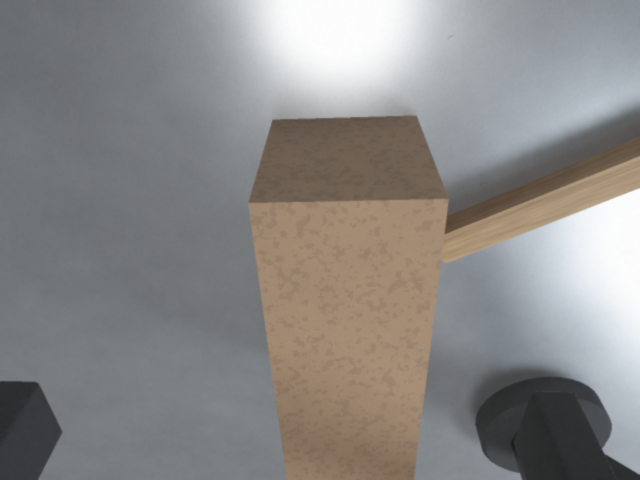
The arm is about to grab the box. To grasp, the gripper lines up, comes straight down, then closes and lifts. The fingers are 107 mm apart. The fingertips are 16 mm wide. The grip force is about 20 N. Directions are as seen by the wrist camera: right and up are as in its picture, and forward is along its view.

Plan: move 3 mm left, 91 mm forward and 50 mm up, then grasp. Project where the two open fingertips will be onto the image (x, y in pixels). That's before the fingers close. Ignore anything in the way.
(165, 212) and (424, 215)

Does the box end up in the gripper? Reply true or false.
false

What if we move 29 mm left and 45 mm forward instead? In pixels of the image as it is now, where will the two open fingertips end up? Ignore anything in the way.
(36, 360) and (371, 366)
